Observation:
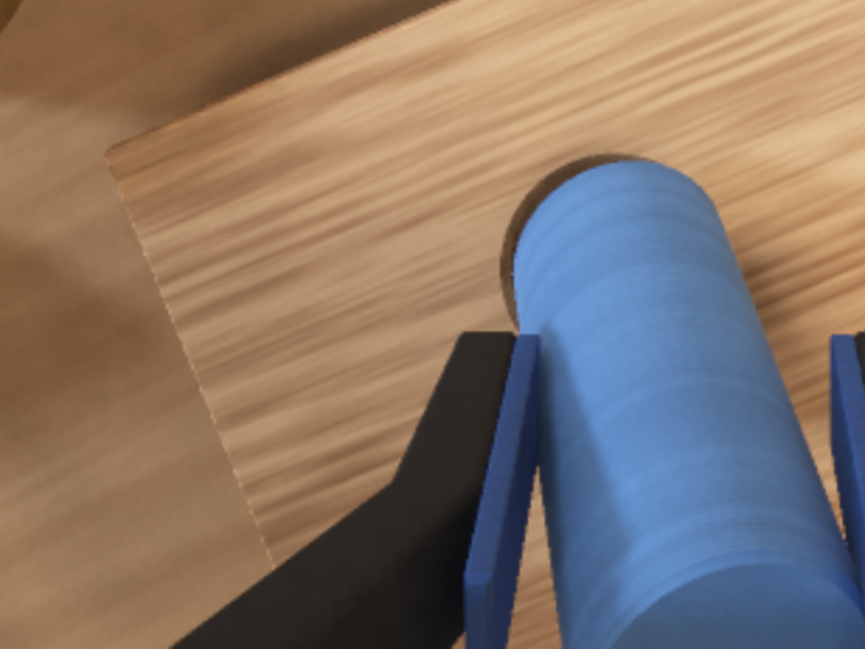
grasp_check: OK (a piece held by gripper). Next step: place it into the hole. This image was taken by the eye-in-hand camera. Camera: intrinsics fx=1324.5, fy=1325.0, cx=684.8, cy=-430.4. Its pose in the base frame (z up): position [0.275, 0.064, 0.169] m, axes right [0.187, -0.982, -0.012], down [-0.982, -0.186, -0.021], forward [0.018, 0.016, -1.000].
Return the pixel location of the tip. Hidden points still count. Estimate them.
[619, 256]

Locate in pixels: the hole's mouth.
[614, 269]

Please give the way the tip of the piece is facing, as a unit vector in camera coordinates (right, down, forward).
[-0.21, -0.14, 0.97]

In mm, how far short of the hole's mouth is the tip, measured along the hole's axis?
4.3 mm

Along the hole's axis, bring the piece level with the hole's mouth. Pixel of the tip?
[622, 237]

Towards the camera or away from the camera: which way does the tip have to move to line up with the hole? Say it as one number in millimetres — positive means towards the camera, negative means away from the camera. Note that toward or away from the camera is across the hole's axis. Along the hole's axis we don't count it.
-3.6

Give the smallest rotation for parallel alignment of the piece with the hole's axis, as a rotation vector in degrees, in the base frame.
[-15, 7, 0]

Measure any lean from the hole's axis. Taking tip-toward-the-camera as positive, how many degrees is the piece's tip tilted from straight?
8 degrees

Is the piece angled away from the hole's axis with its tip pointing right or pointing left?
left

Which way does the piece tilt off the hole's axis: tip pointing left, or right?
left

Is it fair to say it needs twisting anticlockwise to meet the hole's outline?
Yes

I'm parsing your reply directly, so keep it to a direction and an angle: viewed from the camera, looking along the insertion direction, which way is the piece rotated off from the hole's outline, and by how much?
clockwise 23°

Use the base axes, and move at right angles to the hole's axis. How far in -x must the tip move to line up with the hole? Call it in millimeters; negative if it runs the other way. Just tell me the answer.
+3.6

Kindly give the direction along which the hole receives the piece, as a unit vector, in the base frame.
[0.00, 0.00, -1.00]
